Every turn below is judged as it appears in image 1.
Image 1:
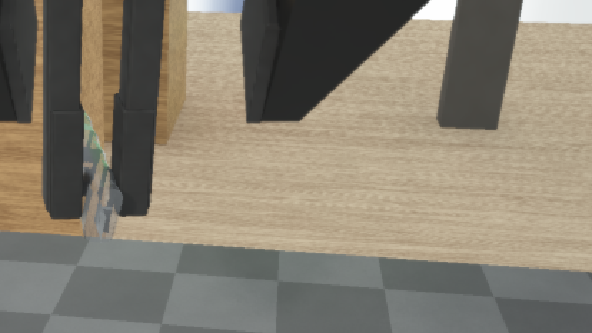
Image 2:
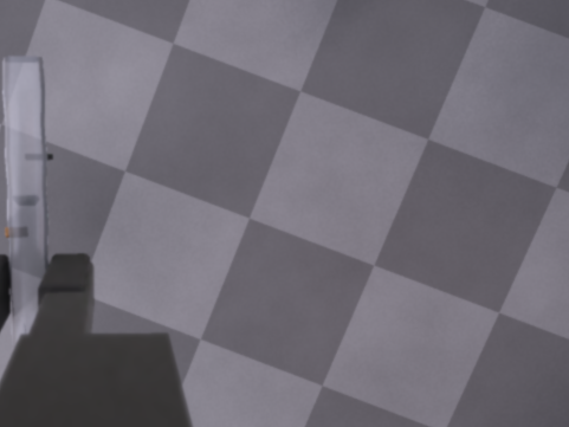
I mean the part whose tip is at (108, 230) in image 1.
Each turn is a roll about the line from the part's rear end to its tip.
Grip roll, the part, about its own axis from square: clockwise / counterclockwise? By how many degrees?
10° clockwise
